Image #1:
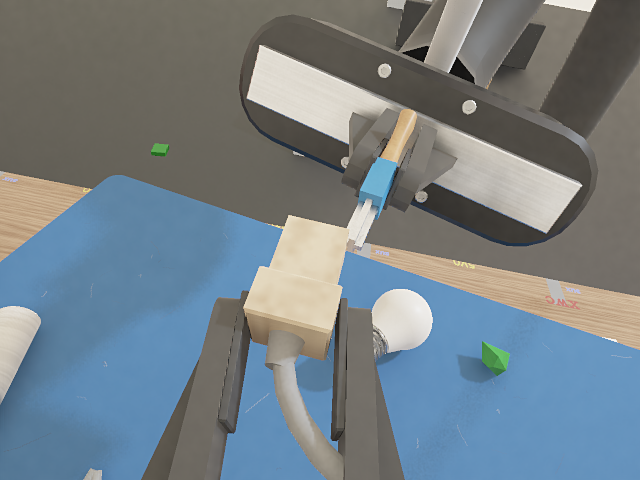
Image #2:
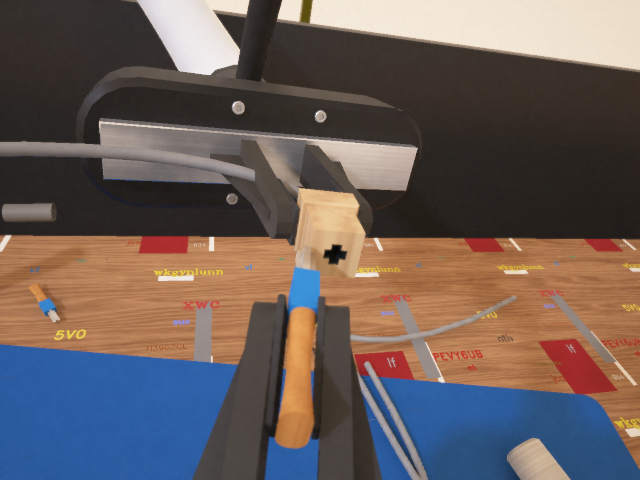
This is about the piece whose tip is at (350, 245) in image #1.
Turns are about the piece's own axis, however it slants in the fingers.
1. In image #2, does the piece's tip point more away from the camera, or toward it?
away
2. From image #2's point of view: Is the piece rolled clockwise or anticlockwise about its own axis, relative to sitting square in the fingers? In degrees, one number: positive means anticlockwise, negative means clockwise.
-8.8
